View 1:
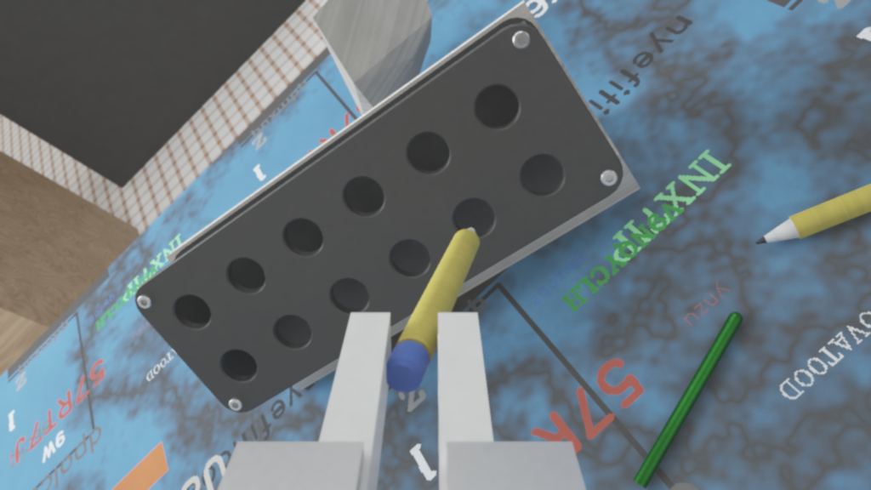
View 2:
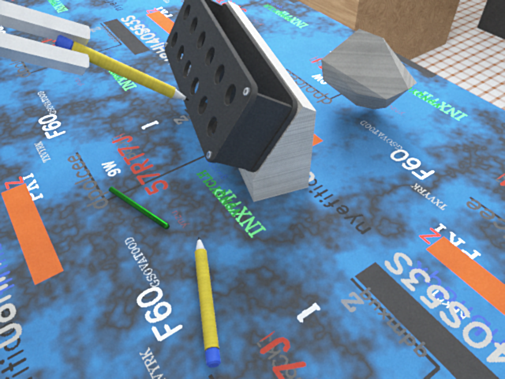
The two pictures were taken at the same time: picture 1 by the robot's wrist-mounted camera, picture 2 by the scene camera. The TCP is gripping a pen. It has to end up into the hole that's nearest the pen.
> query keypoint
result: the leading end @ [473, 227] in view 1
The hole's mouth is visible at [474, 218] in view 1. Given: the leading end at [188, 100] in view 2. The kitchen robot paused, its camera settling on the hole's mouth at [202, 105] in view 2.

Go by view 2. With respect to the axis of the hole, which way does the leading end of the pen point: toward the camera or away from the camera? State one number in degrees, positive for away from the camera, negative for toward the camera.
-3

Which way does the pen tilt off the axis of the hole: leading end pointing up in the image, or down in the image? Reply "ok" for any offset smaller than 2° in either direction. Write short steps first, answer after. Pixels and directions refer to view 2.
Leading end at [188, 100]
50 mm back along its center line: [117, 68]
If it were straight, that would be at [116, 76]
The difference has a component of 8.9 px up in the image
At about 1.65 px/mm, that's 8.9 / 1.65 = 5.4 mm
Its tail end leans asin(5.4 / 50) = 6° that way, so its leading end points down in the image
=> down

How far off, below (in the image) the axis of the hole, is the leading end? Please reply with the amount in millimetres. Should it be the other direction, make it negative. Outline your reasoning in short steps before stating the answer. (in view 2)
Leading end at [188, 100], hole at [202, 105]
Gap along the axis ≈ 11.0 mm
Pushed straight in, it lands at [202, 104]
Its miss has a component of 0.6 px up in the image
Scale that way ≈ 1.45 px/mm
Offset = 0.6 / 1.45 = 0.4 mm
=> -0.4
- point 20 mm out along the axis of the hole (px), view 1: [471, 241]
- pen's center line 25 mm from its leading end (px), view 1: [458, 258]
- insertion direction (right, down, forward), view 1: [0.09, -0.35, 0.93]
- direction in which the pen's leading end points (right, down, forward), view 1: [0.21, -0.35, 0.91]
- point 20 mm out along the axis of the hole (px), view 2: [176, 96]
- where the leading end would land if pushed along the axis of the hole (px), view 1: [474, 216]
